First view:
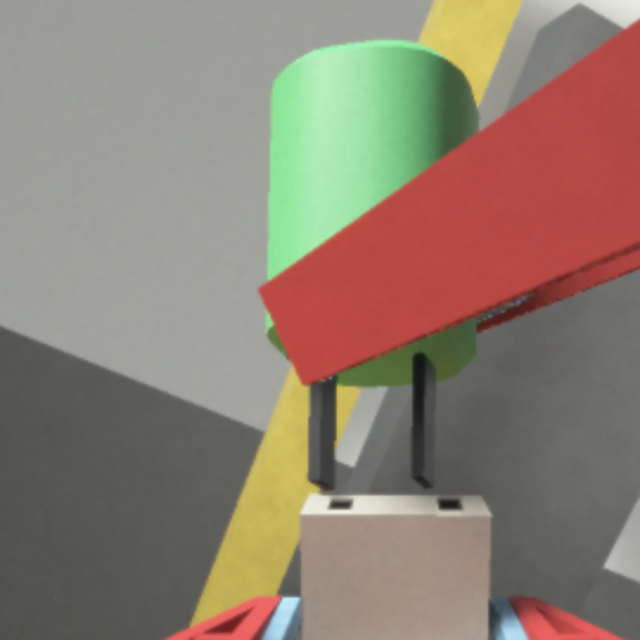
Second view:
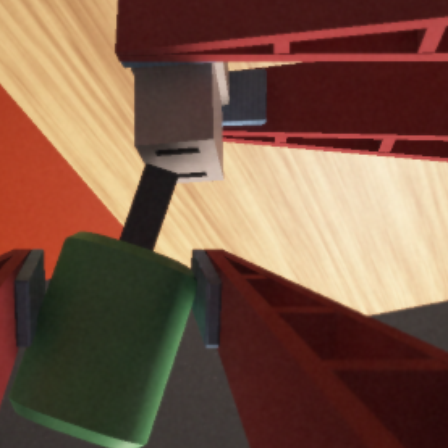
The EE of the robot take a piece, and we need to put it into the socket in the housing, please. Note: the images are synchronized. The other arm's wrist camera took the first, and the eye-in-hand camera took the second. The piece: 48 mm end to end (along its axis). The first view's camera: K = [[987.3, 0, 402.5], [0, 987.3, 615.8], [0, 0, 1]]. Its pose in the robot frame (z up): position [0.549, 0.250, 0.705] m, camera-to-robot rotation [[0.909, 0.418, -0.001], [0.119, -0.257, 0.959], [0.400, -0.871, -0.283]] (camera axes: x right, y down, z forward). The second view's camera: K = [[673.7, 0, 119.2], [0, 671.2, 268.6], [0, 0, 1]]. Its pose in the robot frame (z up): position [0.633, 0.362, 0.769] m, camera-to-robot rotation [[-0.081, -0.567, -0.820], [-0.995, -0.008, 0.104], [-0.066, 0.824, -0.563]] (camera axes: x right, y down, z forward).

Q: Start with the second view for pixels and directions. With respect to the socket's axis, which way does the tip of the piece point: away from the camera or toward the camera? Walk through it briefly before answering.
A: If it were straight, the piece would be seen about 71° from end-on
It's seen about 74° from end-on
Its rear end leans 74 - 71 = 3° away from the camera, so its tip points toward the camera
Answer: toward
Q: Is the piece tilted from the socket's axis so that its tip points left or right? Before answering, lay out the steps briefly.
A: Tip at (160, 178)
30 mm back along its center line: (108, 331)
If it were straight, that would be at (161, 339)
The difference has a component of 53.7 px left
At about 5.58 px/mm, that's 53.7 / 5.58 = 9.6 mm
Its rear end leans asin(9.6 / 30) = 19° that way, so its tip points right
Answer: right
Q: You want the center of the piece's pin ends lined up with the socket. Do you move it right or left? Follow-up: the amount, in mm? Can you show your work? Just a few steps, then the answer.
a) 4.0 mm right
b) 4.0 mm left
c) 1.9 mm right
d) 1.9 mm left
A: Tip at (160, 178), socket at (182, 164)
Gap along the axis ≈ 1.4 mm
Pushed straight in, it lands at (160, 171)
Its miss has a component of 22.1 px left
Scale that way ≈ 5.46 px/mm
Offset = 22.1 / 5.46 = 4.0 mm
Answer: a
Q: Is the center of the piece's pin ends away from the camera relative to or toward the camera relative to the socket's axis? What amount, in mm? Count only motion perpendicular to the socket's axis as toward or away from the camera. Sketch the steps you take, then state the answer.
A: The second view: tip at (160, 178), socket at (182, 164)
The first view: tip at (371, 486), socket at (395, 504)
Let g be the gap along the axis, d the offset away from the second view's camera, and s the offset to the right in the second view
s ≈ -4.0 mm
In the second view it looks 2.5 mm out along the axis: 0.94 g + 0.34 d + 0.01 s = 2.5
In the first view it looks -2.9 mm across the axis (right is positive): -0.99 d - 0.15 s = -2.9
Solving: g = 1.4 mm, d = 3.5 mm
Answer: away, 3.5 mm
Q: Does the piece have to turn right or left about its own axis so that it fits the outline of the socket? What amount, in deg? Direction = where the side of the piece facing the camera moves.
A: left, 14°
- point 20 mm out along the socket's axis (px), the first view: (395, 326)
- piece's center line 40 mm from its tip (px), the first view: (377, 162)
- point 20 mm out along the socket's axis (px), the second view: (183, 272)
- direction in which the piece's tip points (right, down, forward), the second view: [0.32, -0.94, 0.13]
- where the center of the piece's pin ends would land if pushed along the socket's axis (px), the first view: (371, 497)
